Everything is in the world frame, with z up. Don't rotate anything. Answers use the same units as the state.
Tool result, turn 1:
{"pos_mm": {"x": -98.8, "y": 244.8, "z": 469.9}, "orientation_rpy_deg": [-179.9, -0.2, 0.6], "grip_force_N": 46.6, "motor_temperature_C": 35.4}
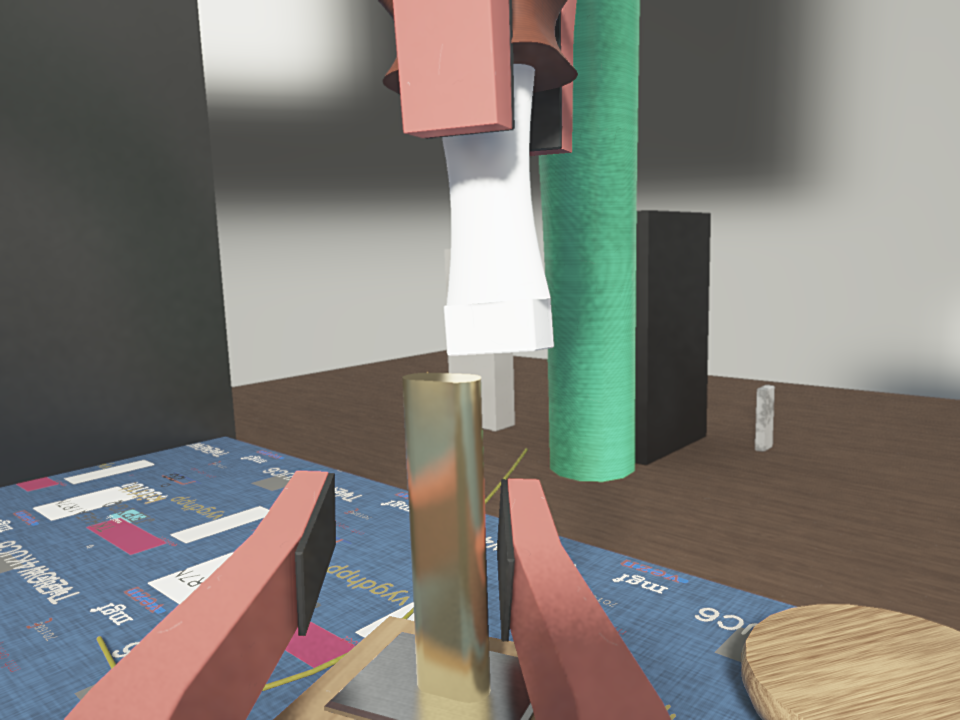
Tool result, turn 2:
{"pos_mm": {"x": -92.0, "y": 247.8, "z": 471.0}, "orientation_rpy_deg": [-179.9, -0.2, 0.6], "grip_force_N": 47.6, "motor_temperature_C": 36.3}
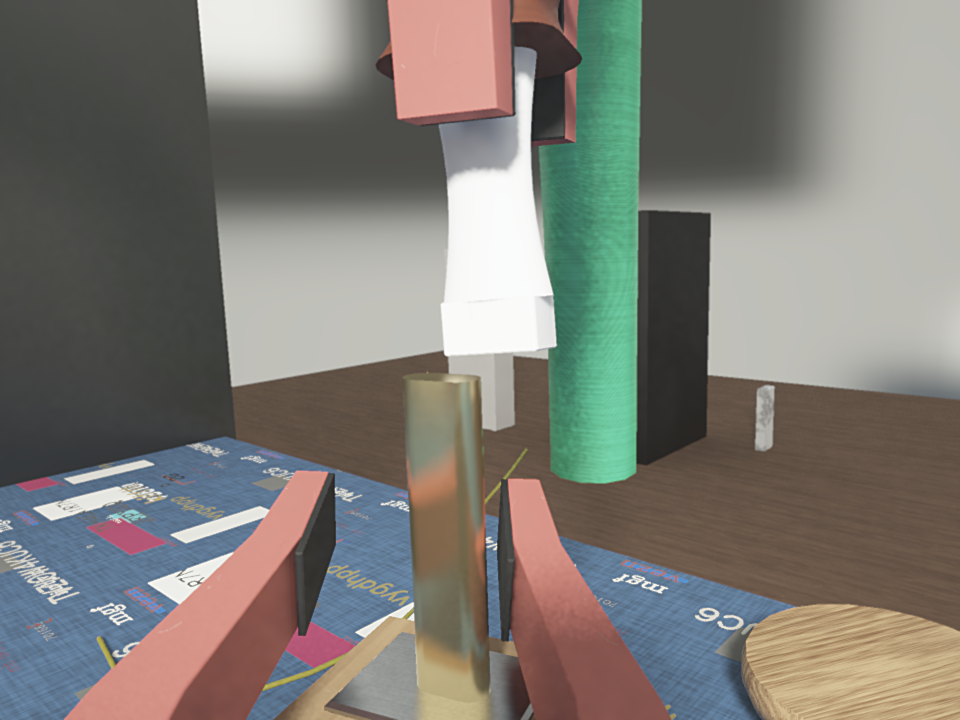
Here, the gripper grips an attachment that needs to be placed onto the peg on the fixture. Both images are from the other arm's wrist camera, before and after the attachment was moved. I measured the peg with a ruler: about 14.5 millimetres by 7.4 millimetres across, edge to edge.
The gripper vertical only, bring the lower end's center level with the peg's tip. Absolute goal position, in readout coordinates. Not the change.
{"x": -92.0, "y": 247.8, "z": 468.6}
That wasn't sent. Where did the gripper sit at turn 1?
{"x": -98.8, "y": 244.8, "z": 469.9}
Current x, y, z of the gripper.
{"x": -92.0, "y": 247.8, "z": 471.0}
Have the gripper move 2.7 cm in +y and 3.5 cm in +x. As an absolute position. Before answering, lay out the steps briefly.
Now at {"x": -92.0, "y": 247.8, "z": 471.0}
Move by {"x": 35.0, "y": 27.0, "z": 0.0}
x: -92.0 + 35.0 = -57.0
y: 247.8 + 27.0 = 274.8
z: 471.0 + 0.0 = 471.0
Answer: {"x": -57.0, "y": 274.8, "z": 471.0}
